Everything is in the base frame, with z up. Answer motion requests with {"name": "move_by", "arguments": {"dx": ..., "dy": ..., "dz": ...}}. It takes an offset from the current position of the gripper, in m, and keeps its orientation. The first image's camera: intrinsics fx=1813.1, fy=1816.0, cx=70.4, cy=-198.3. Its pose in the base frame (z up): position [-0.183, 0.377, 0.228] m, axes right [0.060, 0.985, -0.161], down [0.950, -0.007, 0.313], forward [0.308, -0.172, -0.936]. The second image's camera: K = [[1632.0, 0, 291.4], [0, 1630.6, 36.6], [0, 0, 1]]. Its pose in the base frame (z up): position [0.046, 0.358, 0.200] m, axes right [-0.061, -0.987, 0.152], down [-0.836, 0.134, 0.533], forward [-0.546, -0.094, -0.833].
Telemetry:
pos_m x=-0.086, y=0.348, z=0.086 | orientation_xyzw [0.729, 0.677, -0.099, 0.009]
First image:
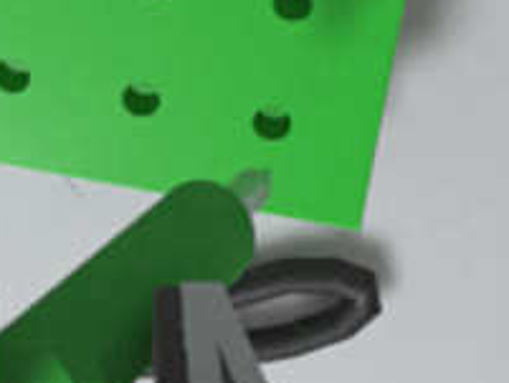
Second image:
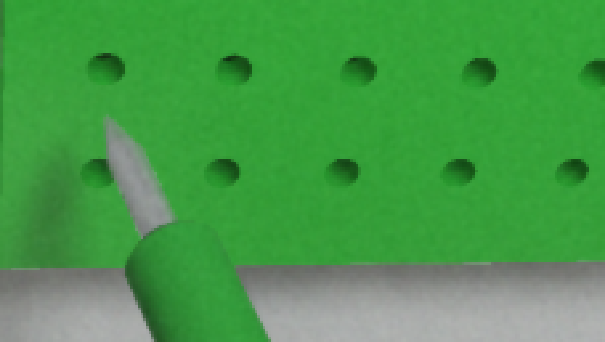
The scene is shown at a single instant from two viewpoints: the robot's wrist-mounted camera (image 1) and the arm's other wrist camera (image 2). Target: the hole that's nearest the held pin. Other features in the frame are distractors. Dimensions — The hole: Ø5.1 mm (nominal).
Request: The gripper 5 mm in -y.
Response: {"name": "move_by", "arguments": {"dx": 0.000, "dy": -0.005, "dz": 0.000}}
